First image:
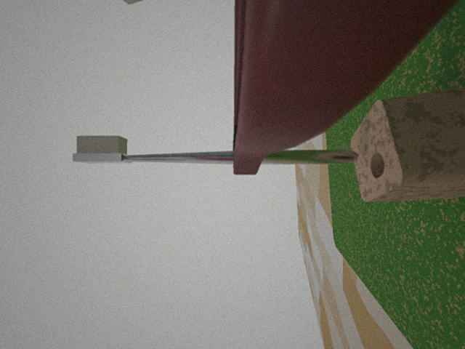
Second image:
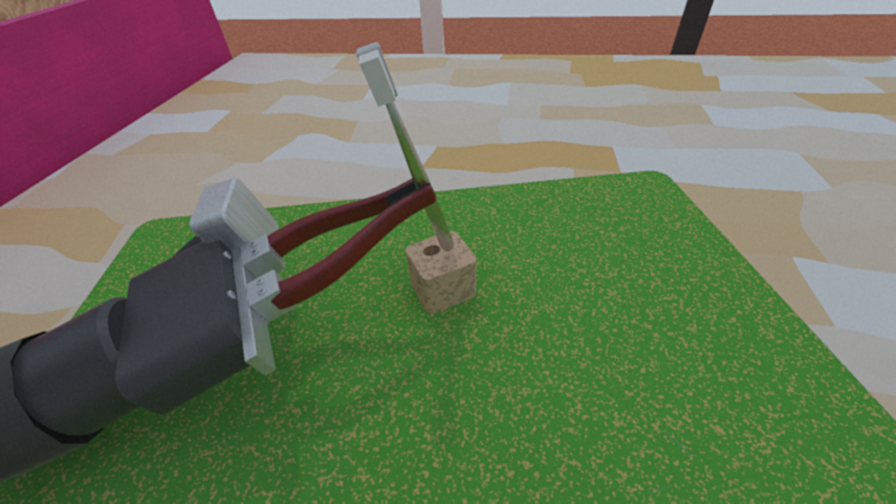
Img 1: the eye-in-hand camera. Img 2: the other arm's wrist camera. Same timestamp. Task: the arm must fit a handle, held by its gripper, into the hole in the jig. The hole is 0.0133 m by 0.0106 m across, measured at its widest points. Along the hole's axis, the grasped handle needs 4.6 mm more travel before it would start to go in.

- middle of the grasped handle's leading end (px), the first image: [354, 156]
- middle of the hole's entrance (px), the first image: [376, 165]
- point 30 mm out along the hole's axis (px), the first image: [306, 170]
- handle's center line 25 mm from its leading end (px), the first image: [305, 157]
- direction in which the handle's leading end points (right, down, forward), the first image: [1.00, -0.01, -0.01]
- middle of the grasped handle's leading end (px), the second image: [449, 248]
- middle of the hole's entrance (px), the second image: [431, 250]
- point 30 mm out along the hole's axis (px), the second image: [428, 217]
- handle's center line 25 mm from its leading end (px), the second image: [439, 224]
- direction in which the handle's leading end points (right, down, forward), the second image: [0.26, 0.63, 0.73]
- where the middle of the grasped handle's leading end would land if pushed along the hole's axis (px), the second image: [449, 253]
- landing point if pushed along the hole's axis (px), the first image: [364, 155]
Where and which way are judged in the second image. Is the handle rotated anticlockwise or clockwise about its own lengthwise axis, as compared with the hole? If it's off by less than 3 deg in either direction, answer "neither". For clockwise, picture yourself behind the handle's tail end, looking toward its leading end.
clockwise
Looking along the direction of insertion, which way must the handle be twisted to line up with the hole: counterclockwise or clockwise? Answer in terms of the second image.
counterclockwise
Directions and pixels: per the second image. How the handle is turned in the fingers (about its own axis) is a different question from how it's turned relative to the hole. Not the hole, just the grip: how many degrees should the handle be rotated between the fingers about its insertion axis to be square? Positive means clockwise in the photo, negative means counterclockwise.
-16.9°
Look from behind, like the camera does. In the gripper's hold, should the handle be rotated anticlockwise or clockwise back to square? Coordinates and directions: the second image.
It should be rotated anticlockwise by 16.9 degrees.
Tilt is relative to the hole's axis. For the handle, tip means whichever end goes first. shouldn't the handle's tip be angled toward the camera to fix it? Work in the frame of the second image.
yes
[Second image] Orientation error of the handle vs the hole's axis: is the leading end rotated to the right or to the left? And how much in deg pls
13.0 deg right
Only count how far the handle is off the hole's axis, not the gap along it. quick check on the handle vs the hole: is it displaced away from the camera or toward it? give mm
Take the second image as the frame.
toward the camera, 5 mm
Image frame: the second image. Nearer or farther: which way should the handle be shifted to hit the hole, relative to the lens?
Farther
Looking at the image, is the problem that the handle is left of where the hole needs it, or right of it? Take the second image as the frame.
It's right of it.
